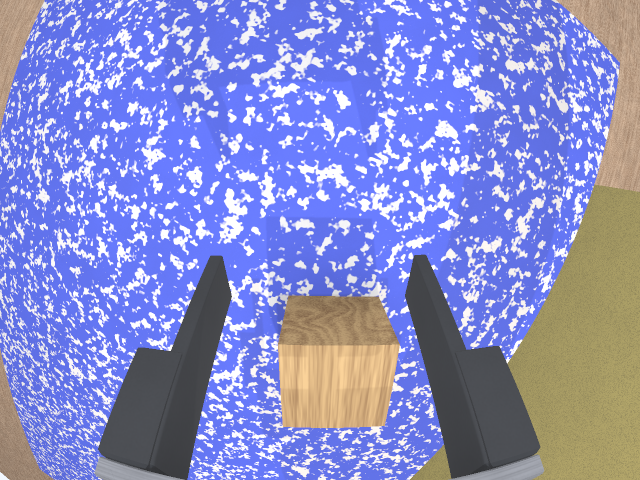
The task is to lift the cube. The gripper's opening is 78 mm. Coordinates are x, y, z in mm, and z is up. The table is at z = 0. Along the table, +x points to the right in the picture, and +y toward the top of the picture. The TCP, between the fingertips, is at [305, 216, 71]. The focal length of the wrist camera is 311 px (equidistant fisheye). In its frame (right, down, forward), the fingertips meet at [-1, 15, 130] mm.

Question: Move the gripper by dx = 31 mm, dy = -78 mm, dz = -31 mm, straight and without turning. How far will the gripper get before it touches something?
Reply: About 52 mm
